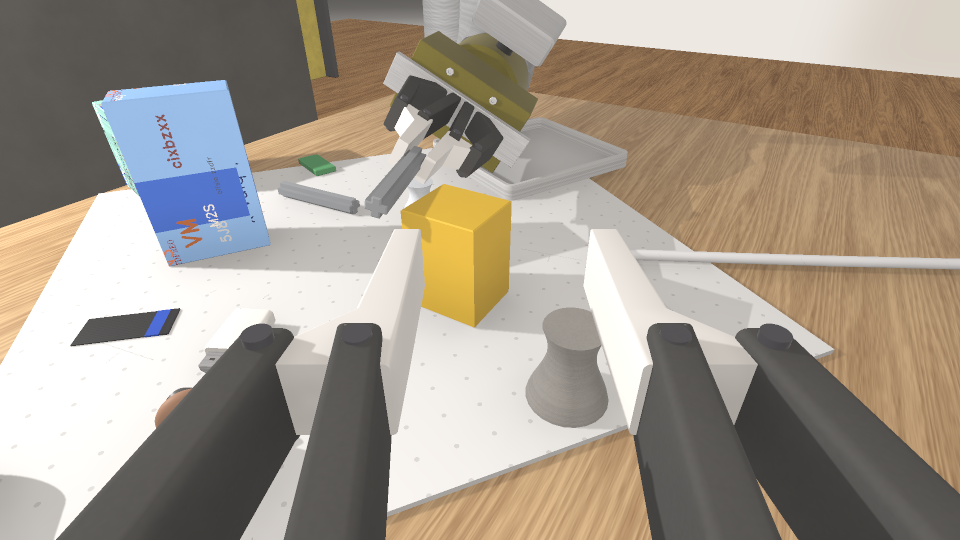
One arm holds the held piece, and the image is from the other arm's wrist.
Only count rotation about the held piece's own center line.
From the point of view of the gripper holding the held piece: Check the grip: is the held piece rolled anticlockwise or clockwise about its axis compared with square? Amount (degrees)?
clockwise, 17.9°
